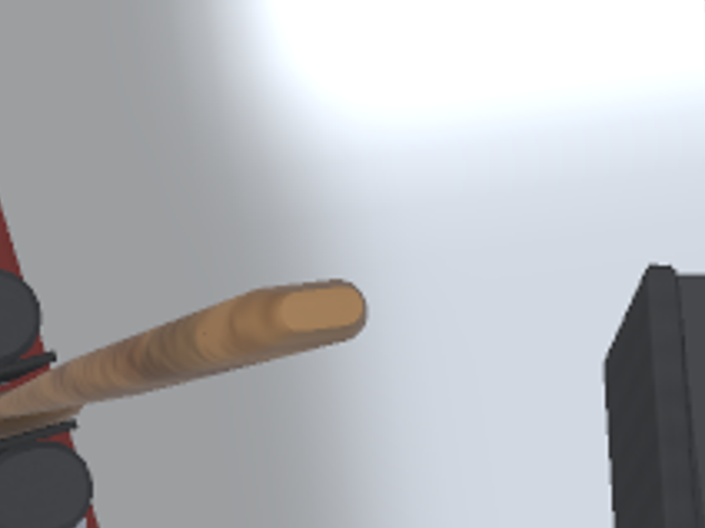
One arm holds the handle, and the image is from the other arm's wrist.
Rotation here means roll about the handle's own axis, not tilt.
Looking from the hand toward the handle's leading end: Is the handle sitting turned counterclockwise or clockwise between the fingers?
counterclockwise
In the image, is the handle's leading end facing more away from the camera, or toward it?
toward
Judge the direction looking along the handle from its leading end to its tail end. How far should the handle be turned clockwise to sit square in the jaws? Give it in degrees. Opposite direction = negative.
-8
